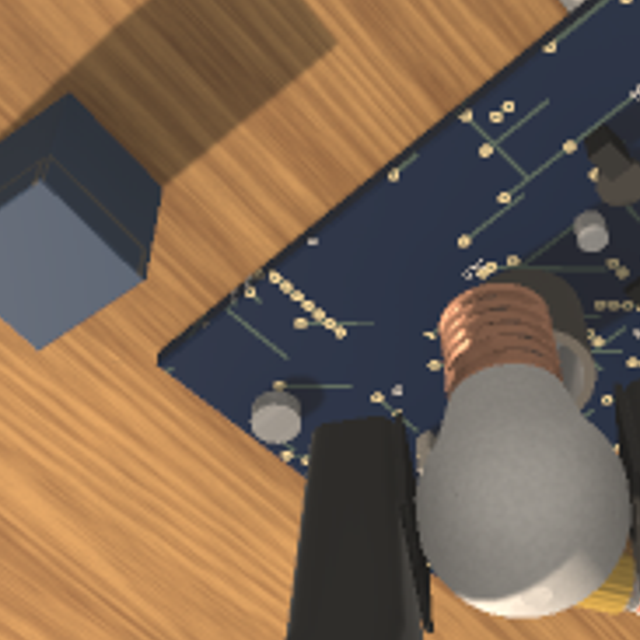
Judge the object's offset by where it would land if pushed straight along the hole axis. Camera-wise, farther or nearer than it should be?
Nearer
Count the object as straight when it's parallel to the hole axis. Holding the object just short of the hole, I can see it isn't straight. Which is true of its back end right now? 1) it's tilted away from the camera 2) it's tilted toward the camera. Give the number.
1
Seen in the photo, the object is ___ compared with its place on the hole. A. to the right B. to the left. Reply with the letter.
B
